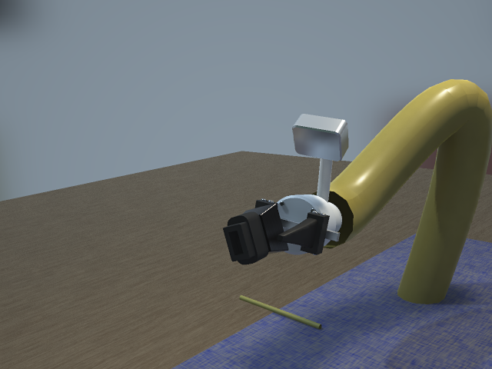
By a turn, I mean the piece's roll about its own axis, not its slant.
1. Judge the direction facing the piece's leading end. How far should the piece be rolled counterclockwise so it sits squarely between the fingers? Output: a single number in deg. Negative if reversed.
-26
